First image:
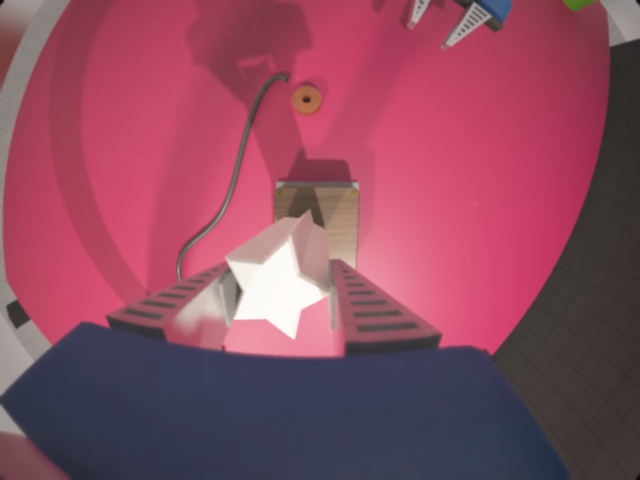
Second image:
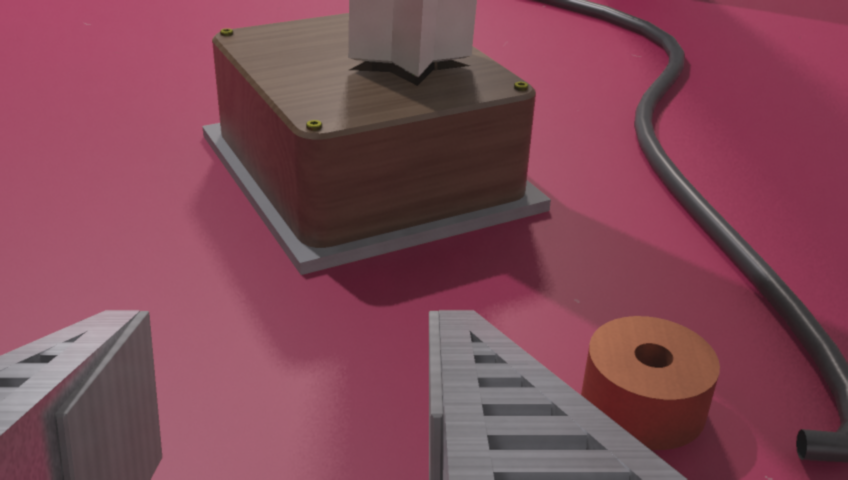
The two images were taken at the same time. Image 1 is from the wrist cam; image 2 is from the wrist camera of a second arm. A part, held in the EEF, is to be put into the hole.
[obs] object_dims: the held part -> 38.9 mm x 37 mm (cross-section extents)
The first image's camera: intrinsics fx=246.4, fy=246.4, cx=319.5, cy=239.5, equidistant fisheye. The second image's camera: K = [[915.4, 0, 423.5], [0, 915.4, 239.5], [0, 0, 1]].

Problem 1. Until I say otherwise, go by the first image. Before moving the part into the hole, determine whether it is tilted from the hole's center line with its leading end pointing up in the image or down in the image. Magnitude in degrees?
Down, 3°

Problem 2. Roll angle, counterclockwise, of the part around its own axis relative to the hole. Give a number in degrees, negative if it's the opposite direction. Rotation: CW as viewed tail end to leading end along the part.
0

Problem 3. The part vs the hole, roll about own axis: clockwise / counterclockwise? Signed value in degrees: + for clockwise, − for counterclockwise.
0

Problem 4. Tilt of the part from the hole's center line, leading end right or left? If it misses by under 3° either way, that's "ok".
ok
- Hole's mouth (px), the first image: (303, 229)
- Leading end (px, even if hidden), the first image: (303, 229)
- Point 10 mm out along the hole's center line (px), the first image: (302, 231)
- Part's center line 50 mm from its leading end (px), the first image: (298, 240)
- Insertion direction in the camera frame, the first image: [0.00, -0.24, 0.97]
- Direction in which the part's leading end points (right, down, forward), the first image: [0.01, -0.19, 0.98]
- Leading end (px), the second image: (407, 51)
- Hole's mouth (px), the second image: (407, 60)
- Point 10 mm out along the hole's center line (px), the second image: (407, 30)
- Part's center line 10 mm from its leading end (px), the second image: (408, 21)
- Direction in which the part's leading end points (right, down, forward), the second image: [-0.06, 0.81, 0.58]
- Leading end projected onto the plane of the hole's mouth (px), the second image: (407, 60)
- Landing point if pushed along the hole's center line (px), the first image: (303, 229)

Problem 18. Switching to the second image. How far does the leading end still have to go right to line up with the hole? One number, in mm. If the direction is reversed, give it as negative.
+0.1
